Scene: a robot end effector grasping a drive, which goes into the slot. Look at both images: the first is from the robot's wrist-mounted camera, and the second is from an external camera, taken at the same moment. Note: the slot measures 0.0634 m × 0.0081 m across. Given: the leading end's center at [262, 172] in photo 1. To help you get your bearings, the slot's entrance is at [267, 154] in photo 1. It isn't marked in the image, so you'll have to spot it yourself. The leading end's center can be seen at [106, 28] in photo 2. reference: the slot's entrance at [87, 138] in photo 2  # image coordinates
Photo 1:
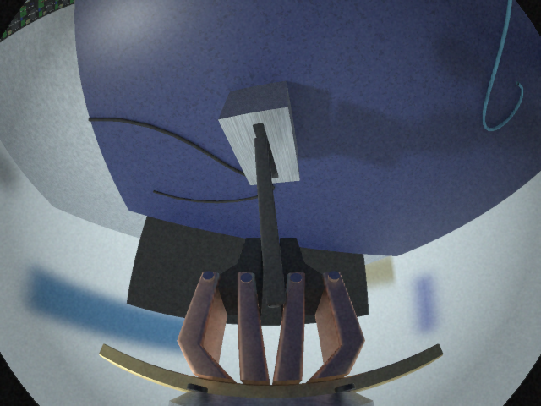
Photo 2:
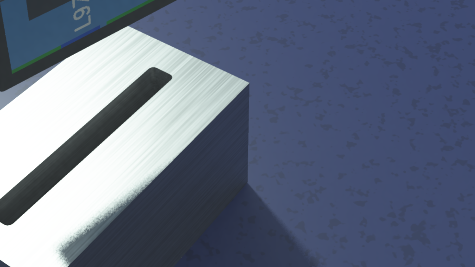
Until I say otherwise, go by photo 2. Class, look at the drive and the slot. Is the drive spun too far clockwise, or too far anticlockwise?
clockwise
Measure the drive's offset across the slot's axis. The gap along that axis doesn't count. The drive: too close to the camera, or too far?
Too far
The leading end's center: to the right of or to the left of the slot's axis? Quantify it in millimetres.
Right, 9.3 mm
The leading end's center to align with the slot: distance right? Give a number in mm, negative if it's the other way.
-9.3
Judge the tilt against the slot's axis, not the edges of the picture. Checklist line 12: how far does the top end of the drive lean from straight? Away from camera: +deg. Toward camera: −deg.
-5.8°
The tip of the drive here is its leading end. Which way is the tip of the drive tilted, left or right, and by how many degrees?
Left, 4.8 degrees
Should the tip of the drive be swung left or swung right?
It should be swung right.
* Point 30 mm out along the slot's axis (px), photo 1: [265, 184]
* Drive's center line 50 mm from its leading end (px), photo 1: [268, 244]
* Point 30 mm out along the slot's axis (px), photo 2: [69, 50]
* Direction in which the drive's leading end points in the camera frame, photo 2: [-0.11, 0.62, 0.78]
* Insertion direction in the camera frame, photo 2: [0.00, 0.68, 0.73]
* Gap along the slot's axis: 28.7 mm
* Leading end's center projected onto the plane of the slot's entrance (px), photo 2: [119, 112]
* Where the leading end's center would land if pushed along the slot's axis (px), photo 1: [264, 143]
